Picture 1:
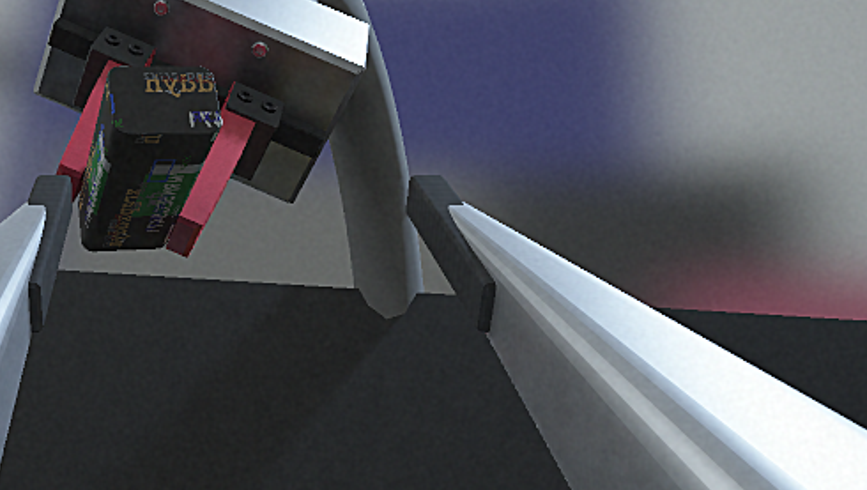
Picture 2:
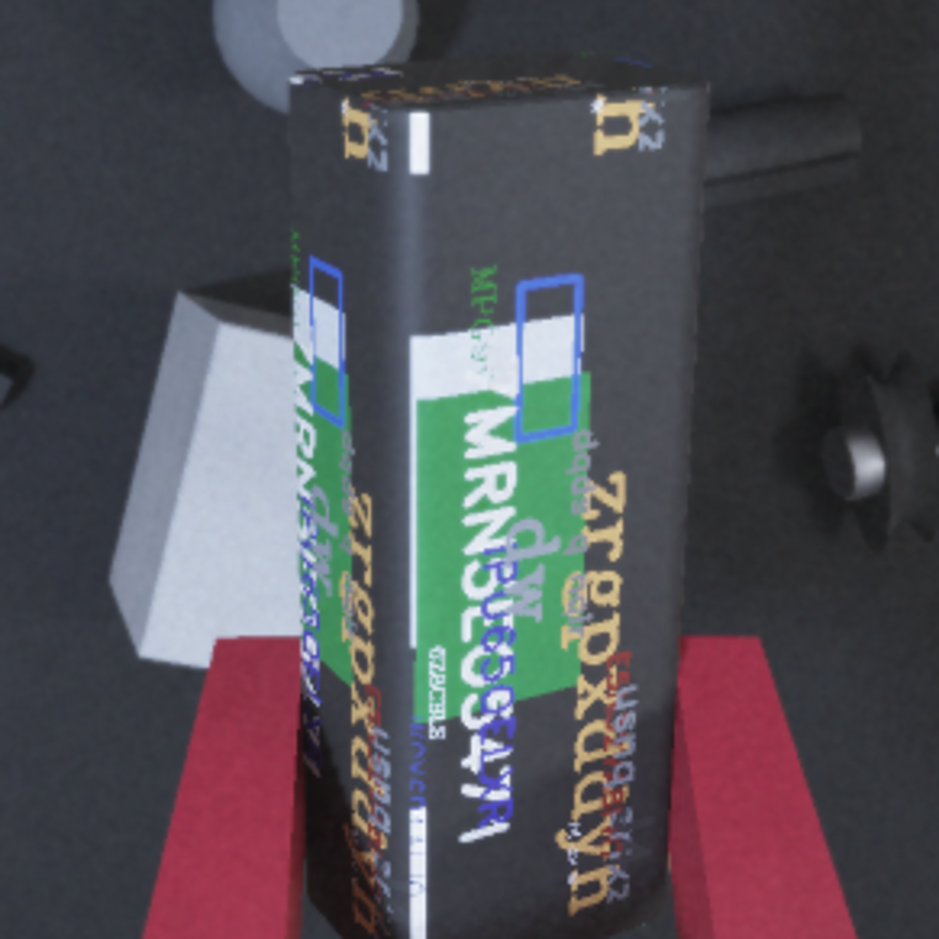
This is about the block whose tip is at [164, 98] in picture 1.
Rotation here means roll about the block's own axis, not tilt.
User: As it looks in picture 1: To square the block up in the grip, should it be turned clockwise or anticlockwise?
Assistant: clockwise

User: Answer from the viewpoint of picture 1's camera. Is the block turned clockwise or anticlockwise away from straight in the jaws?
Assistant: anticlockwise

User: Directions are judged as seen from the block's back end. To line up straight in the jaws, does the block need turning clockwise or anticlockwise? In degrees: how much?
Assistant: anticlockwise, 28 deg

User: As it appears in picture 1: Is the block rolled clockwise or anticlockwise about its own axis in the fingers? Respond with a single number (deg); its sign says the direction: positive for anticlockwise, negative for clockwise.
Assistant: 28
